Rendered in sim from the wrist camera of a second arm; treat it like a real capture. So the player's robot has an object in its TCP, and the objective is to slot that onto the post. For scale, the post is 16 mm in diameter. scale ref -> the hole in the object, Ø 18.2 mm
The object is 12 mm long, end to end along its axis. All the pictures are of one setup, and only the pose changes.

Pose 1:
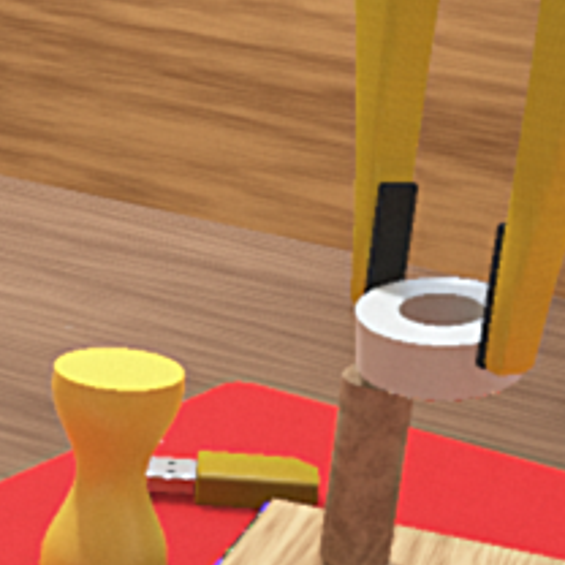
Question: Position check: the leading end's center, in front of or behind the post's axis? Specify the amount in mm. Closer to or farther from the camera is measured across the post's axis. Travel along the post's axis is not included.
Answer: 4.0 mm in front

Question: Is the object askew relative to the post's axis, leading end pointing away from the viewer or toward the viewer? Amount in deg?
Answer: 8 degrees away

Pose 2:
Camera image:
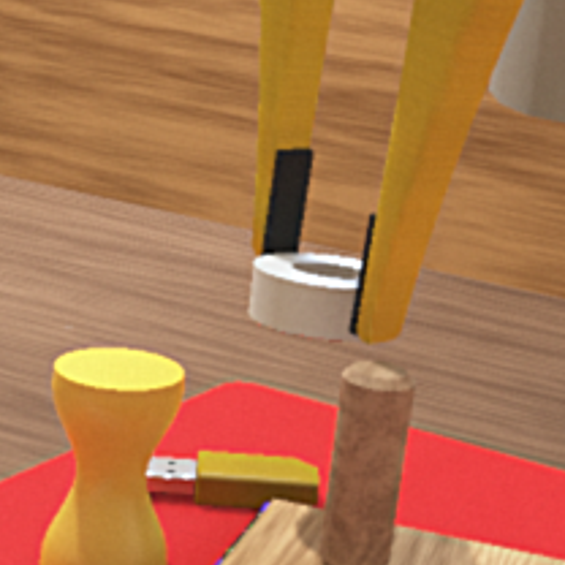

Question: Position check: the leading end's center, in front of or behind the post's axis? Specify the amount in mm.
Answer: 29.4 mm behind

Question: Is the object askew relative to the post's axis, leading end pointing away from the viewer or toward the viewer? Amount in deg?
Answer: 2 degrees toward

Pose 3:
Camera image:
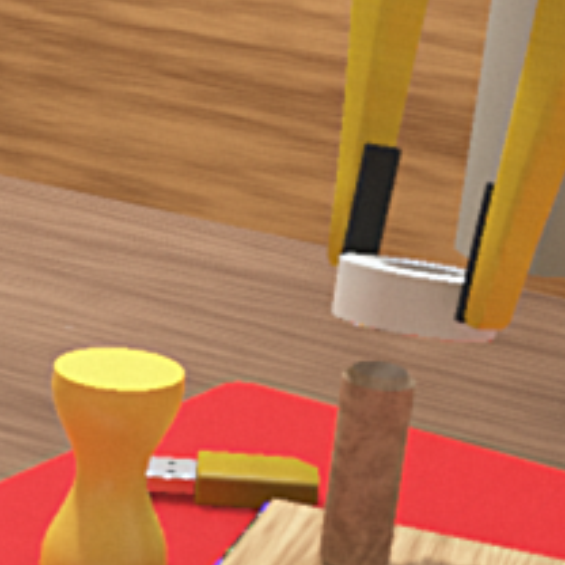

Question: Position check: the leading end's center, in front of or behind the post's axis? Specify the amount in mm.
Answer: 4.4 mm behind

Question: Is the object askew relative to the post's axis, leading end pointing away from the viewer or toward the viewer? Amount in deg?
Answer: 8 degrees toward

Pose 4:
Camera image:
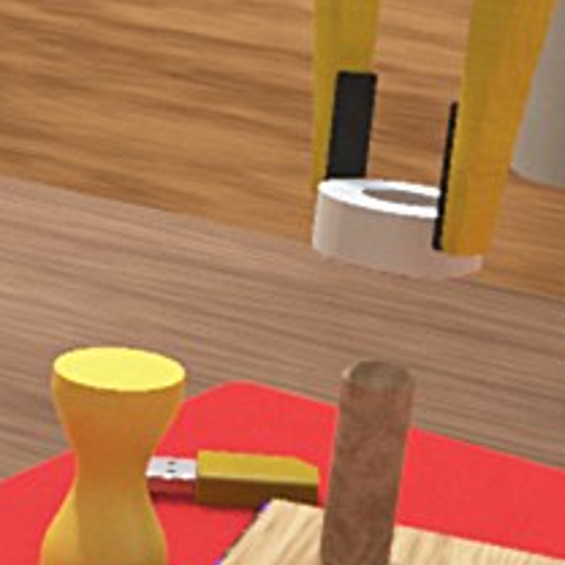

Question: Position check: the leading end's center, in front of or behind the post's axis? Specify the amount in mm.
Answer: 0.3 mm behind

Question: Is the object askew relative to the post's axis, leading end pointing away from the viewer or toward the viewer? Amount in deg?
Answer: 0 degrees

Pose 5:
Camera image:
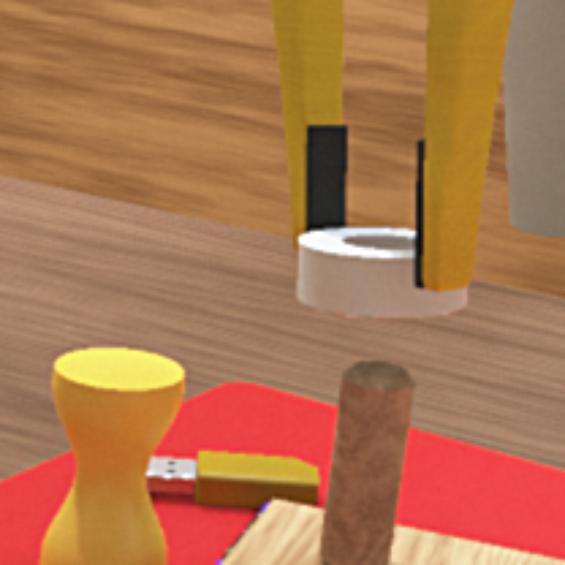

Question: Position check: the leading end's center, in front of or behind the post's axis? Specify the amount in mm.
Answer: 1.2 mm in front

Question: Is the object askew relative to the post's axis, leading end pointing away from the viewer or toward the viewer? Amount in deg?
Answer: 2 degrees toward

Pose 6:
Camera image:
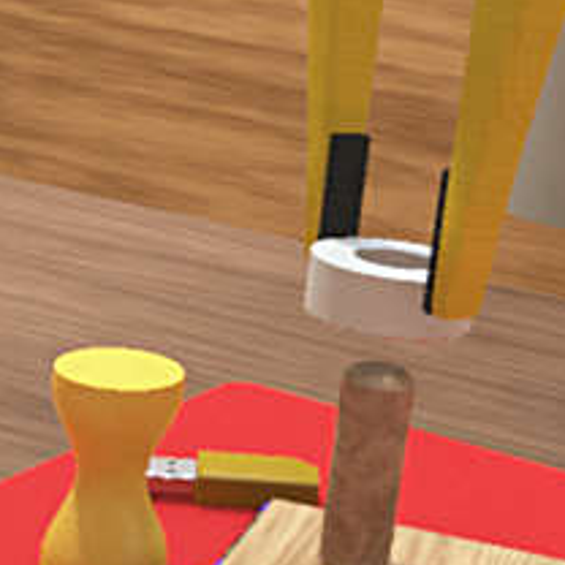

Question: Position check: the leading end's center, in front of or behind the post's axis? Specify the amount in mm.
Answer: 0.0 mm

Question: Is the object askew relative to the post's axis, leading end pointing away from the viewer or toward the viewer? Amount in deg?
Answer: 0 degrees

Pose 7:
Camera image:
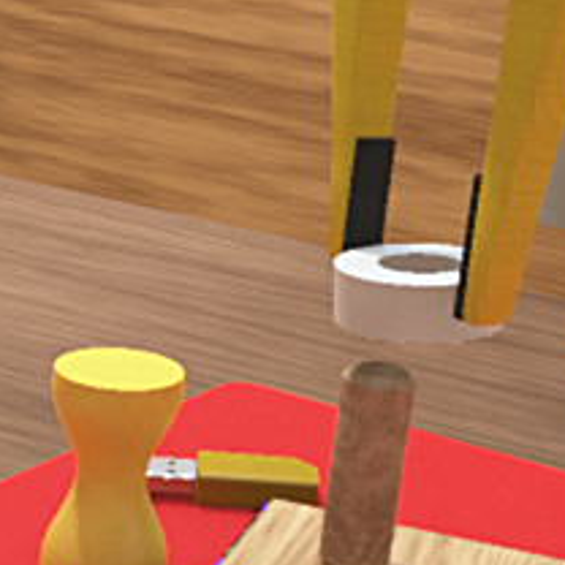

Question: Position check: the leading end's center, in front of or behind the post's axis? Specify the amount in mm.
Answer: 2.6 mm in front

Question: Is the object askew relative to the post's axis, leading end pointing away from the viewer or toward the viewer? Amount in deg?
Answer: 1 degree away

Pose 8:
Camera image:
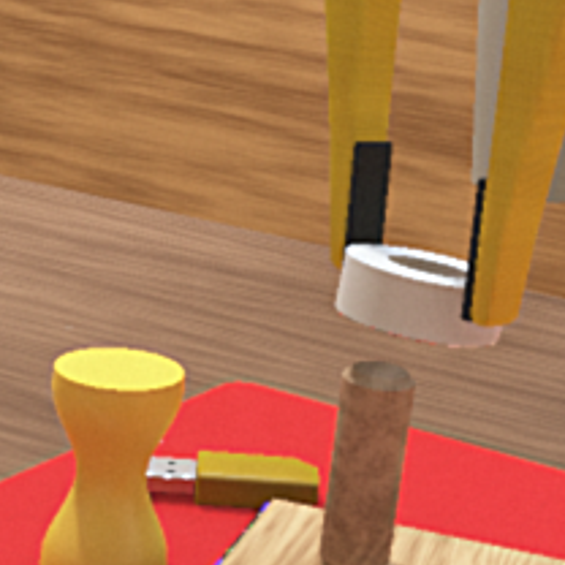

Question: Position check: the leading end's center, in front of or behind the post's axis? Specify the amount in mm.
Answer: 1.6 mm behind

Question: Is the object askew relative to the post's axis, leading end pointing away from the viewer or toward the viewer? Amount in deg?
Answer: 3 degrees toward
